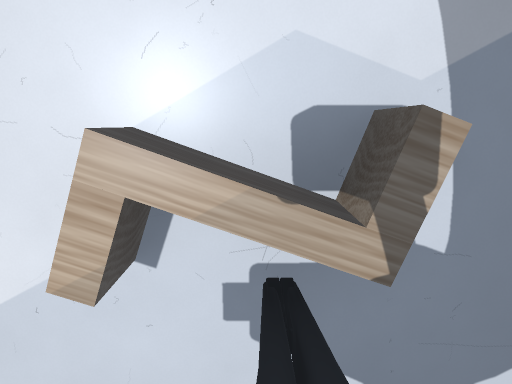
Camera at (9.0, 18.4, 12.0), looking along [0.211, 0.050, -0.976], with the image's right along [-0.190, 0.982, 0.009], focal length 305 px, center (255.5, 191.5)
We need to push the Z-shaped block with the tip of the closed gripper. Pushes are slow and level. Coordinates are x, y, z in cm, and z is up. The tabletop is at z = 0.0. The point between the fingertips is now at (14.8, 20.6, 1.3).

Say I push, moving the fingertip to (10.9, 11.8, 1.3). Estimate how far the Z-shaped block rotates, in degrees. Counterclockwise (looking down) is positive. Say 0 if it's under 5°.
-18

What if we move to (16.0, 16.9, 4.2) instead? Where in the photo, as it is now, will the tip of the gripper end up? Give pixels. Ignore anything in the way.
(157, 353)

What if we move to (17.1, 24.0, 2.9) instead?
(364, 383)

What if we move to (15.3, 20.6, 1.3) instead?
(277, 296)

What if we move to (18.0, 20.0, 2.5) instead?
(249, 376)

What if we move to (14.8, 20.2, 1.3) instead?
(270, 286)
